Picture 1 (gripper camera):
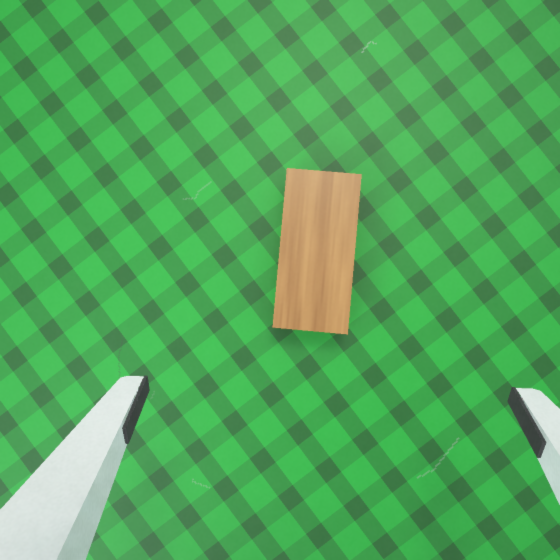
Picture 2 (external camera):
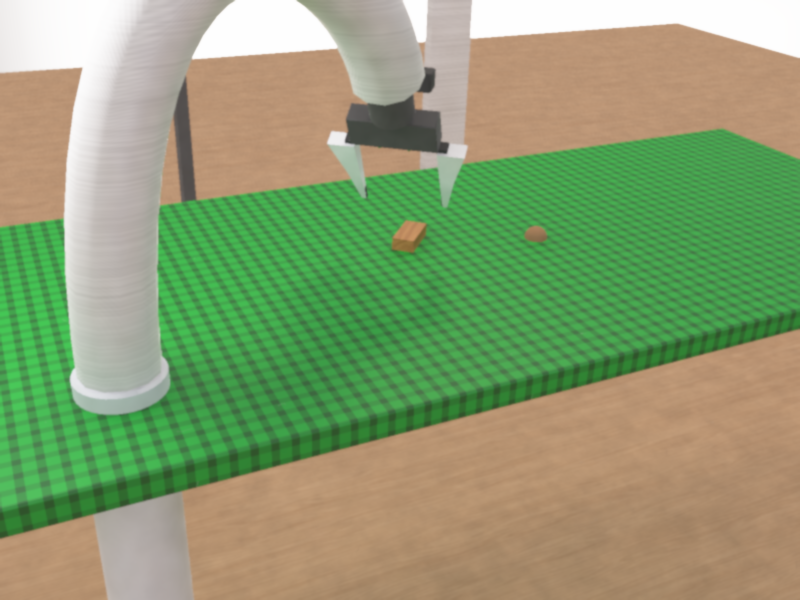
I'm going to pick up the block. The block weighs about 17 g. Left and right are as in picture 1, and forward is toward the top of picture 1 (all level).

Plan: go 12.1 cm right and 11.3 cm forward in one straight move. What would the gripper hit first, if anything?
Nothing
